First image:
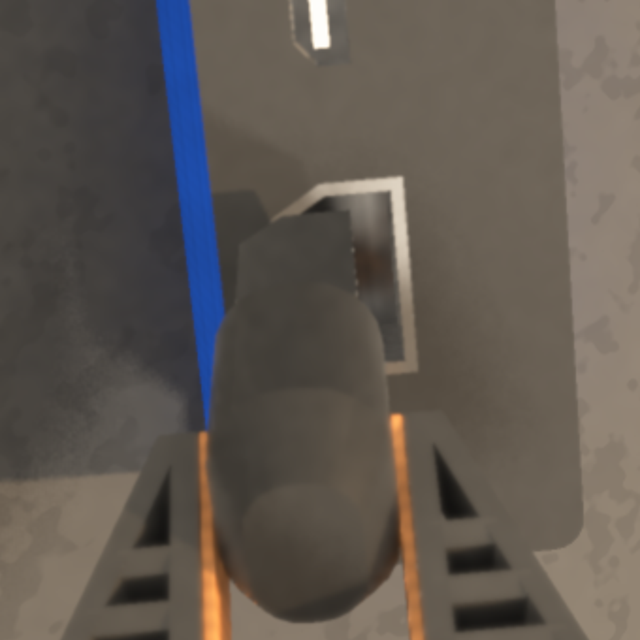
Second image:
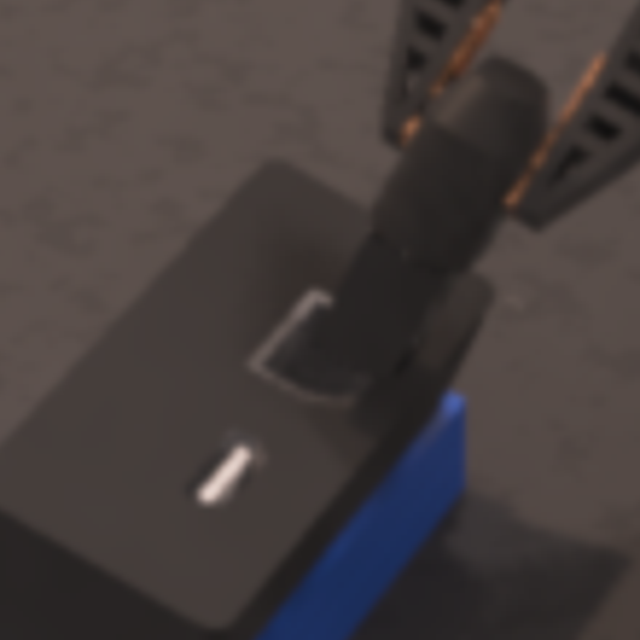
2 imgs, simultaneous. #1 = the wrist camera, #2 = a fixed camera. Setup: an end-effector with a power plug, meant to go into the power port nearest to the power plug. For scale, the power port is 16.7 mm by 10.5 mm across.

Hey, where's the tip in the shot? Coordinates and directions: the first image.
[301, 293]
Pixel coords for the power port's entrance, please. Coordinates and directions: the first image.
[343, 281]
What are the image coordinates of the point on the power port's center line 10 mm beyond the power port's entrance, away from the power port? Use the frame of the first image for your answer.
[344, 304]
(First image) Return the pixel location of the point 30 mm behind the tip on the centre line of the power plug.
[304, 482]
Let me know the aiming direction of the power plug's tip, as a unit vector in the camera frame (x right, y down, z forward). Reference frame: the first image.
[-0.05, -0.49, 0.87]
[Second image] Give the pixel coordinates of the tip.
[365, 348]
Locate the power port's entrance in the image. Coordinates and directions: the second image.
[326, 354]
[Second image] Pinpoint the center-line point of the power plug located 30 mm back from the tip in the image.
[478, 140]
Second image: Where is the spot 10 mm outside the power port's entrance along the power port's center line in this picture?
[354, 294]
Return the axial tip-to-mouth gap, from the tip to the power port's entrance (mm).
3.8 mm
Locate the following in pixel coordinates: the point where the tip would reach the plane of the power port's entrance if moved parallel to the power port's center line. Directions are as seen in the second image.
[354, 370]
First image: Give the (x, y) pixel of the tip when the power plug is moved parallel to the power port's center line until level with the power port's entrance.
[302, 285]
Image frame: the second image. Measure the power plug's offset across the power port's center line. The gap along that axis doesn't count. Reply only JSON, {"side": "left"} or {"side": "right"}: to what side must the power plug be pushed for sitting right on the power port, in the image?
{"side": "left"}
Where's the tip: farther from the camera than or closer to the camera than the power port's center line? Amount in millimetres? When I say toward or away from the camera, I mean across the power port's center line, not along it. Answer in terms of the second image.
closer, 0.6 mm
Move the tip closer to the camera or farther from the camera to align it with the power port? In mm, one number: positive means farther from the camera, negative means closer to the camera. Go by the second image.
0.6
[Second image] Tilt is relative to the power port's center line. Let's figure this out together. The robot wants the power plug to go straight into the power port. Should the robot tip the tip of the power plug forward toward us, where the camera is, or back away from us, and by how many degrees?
Back away from us, 16 degrees.
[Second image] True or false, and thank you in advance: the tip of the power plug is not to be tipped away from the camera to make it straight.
False
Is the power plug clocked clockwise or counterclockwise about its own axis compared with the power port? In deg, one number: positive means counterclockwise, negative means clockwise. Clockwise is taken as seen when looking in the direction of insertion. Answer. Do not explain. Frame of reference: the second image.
0
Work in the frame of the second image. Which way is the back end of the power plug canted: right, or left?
It's canted right.
